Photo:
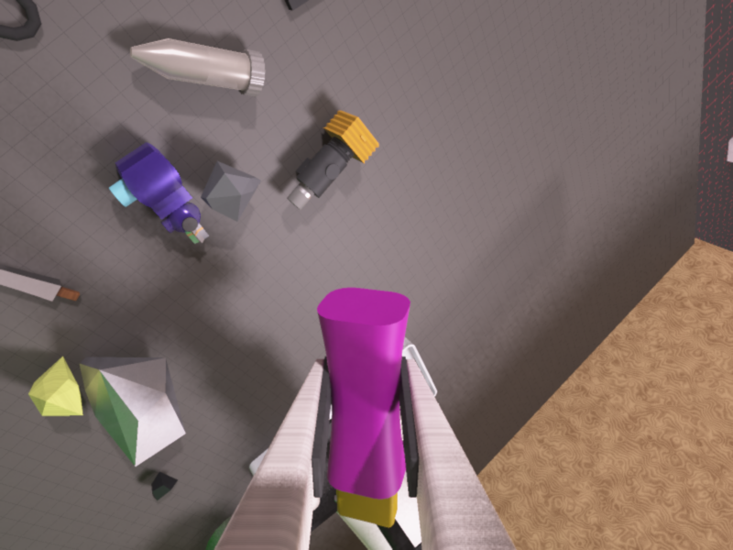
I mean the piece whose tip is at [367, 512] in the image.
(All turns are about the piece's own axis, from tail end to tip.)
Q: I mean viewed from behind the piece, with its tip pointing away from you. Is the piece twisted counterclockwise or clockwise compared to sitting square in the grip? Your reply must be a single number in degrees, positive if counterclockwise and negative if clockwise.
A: -16.5
